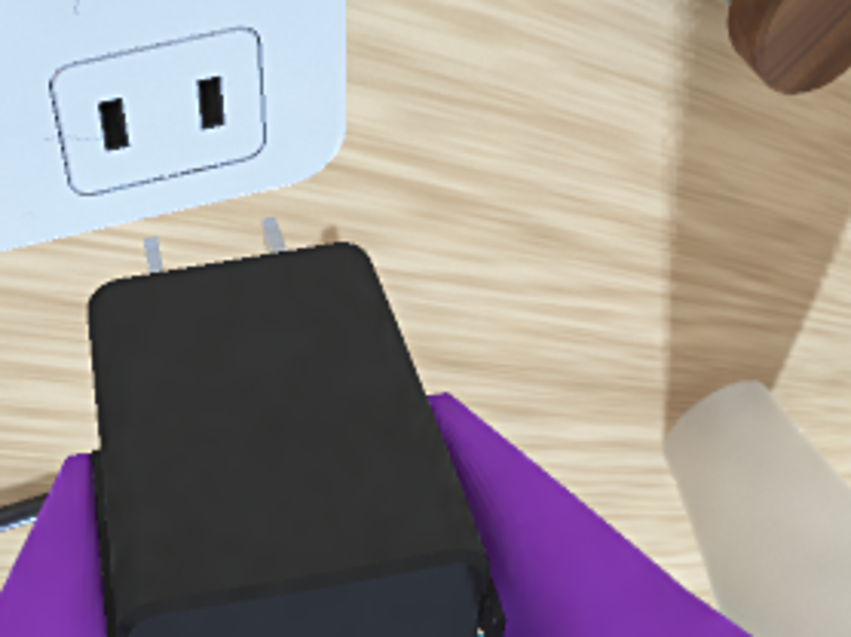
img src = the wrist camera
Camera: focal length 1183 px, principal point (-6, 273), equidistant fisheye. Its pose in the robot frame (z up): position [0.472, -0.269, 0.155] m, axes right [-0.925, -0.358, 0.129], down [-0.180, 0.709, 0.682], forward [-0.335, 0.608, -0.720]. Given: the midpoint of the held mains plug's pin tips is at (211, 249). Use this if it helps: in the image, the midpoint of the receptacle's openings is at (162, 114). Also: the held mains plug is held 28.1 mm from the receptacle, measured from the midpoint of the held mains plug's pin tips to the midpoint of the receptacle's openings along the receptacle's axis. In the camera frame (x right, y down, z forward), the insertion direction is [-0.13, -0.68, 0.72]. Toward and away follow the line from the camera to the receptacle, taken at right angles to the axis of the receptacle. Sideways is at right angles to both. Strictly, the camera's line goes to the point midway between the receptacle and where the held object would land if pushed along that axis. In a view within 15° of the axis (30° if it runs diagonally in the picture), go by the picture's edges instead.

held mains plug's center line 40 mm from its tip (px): (279, 536)
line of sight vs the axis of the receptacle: 39°
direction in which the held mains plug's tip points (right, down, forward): [0.00, -0.60, 0.80]
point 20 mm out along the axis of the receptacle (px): (204, 217)
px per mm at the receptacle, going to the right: 7.9
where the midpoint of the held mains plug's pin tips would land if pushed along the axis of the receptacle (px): (152, 98)
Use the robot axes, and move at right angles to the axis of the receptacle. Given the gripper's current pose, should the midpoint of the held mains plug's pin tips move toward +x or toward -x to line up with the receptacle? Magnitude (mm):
-x, 2.4 mm
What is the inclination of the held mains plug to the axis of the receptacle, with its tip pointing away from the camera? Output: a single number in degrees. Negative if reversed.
9
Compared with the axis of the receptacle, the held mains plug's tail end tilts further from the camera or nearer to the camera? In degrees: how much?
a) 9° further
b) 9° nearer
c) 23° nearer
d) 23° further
b
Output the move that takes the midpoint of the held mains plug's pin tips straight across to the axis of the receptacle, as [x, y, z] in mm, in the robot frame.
[-2.4, 1.8, 0.0]
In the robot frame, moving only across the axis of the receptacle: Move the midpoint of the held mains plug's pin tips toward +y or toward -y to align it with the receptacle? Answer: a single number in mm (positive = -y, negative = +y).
-1.8
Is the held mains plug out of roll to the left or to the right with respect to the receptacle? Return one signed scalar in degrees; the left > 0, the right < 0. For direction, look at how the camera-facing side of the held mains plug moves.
0
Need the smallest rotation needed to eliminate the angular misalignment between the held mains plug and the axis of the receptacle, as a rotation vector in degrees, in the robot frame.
[-4, -9, 0]
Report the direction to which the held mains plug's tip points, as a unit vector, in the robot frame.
[-0.16, 0.06, -0.98]
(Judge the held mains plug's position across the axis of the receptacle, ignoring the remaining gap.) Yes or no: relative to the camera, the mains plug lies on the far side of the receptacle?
No
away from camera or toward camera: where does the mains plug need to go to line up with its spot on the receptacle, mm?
away from camera, 3.0 mm
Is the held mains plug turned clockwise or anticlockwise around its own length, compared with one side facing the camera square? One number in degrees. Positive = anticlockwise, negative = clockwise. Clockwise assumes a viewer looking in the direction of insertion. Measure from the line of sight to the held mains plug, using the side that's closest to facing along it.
-6
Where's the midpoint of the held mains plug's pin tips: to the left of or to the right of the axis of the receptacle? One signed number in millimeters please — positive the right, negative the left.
-0.5
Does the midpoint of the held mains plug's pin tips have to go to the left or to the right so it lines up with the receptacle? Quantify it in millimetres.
right, 0.5 mm
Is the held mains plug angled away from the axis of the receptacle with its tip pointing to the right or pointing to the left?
right
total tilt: 10°
